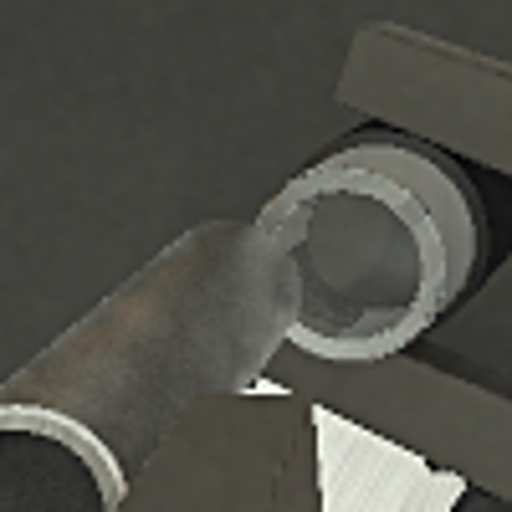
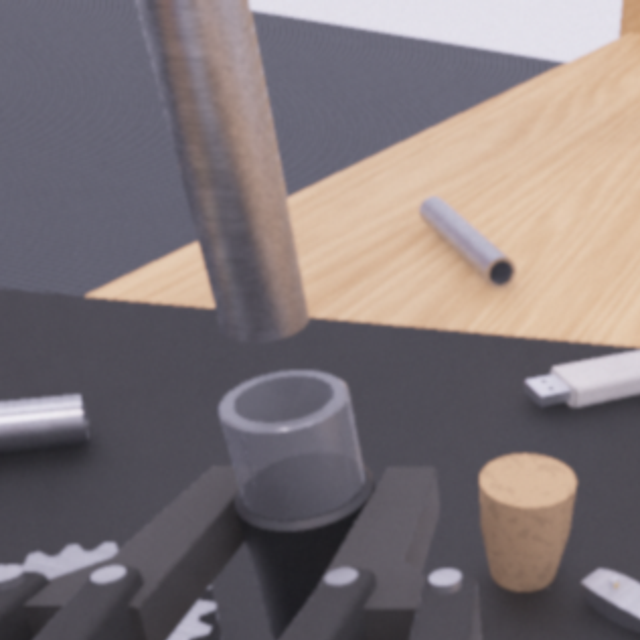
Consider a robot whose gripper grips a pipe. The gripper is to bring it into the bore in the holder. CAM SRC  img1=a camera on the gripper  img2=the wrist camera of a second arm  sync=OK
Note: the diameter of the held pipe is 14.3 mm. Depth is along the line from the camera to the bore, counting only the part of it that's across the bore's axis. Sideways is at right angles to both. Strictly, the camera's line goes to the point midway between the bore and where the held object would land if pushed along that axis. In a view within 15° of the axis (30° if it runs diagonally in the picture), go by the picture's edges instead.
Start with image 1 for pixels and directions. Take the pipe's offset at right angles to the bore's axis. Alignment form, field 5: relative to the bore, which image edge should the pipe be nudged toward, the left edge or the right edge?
Right edge
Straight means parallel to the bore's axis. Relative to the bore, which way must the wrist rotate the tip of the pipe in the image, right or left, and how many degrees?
Right, 6 degrees
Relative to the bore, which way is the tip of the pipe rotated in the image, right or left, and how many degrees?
Left, 6 degrees
